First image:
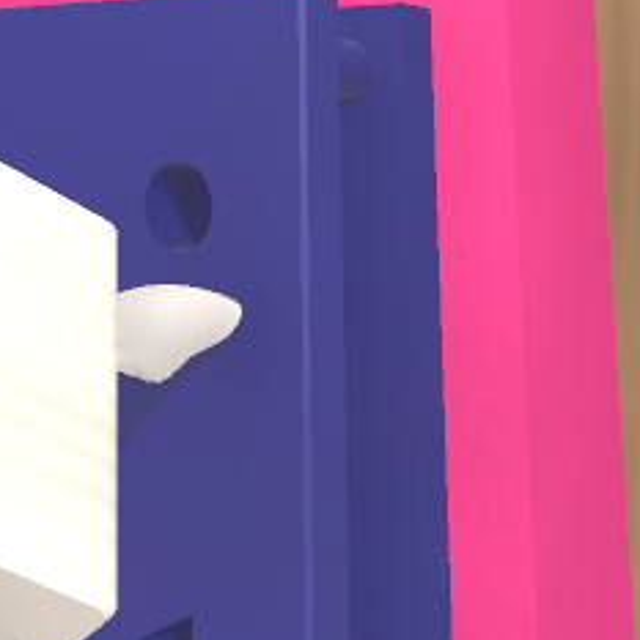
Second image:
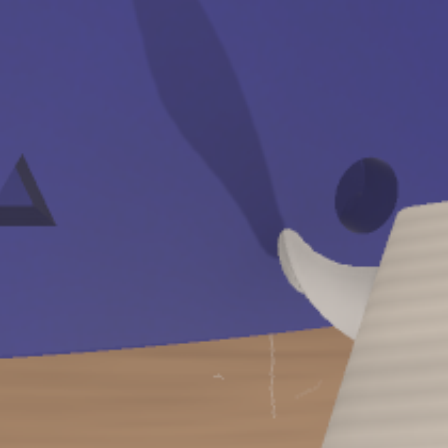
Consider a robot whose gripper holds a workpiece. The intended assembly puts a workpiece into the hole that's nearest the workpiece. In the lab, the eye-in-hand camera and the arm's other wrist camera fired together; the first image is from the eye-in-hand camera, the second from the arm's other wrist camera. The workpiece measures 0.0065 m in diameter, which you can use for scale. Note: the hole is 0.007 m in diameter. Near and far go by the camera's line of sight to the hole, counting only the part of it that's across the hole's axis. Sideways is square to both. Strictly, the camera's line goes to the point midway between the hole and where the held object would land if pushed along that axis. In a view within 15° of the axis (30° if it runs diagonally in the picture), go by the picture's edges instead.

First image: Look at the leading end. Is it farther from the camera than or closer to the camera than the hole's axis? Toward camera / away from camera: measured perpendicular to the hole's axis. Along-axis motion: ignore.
Closer

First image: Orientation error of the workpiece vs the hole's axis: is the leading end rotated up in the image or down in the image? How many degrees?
0°

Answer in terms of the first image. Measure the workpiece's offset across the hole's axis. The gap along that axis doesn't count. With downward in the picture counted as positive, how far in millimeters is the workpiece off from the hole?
+8.9 mm

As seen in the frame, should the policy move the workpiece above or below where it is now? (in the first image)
Above
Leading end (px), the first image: (210, 324)
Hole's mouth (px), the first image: (177, 205)
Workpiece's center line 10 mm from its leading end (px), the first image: (121, 338)
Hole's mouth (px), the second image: (367, 195)
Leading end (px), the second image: (296, 261)
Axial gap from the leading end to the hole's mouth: 2.0 mm
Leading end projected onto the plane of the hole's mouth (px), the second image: (283, 254)
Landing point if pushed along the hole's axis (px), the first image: (226, 321)
